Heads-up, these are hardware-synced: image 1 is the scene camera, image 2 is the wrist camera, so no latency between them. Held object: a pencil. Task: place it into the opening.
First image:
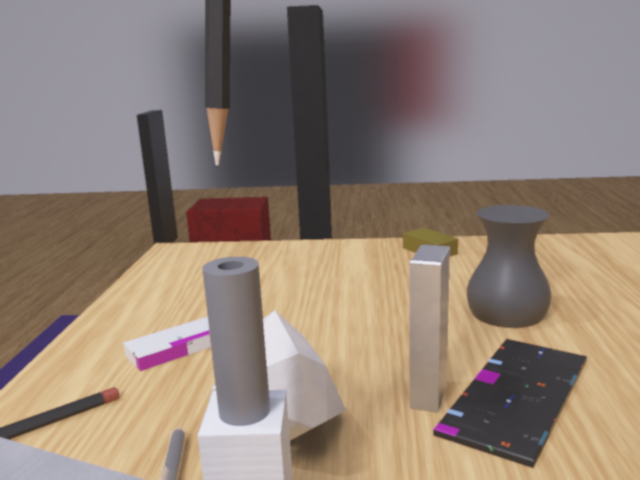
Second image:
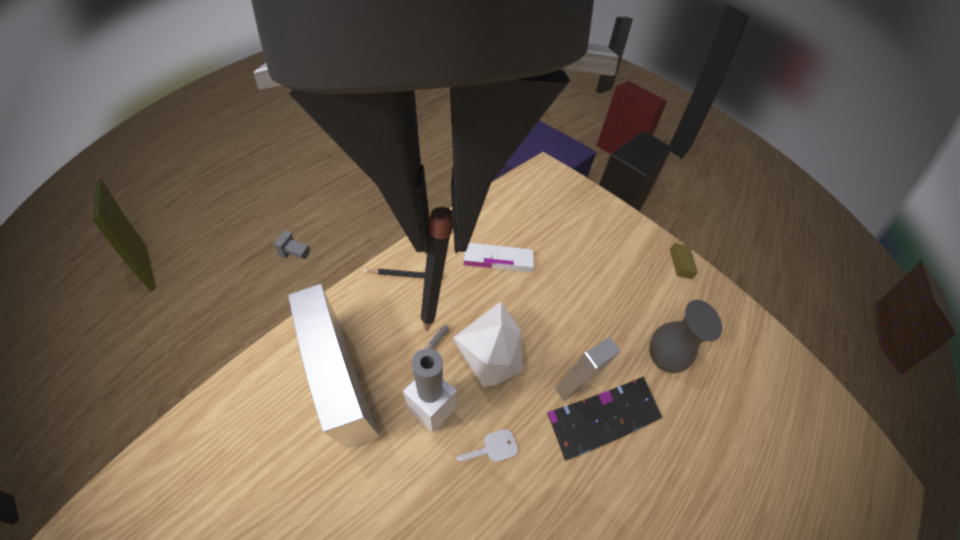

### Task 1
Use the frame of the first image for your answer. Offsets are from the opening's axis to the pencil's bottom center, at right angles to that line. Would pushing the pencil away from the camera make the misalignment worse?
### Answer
Yes
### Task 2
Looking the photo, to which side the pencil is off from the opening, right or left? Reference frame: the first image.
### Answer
Left
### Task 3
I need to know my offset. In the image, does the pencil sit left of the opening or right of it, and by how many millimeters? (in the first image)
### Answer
Left of it, 1.3 mm
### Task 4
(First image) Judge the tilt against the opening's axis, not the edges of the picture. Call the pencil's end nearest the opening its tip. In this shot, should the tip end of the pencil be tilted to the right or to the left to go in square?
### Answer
It should be tilted to the right.
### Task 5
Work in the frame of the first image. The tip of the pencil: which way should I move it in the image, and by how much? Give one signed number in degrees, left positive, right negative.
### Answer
-6°
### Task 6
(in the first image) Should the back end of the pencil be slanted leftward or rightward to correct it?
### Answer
It should be slanted leftward.
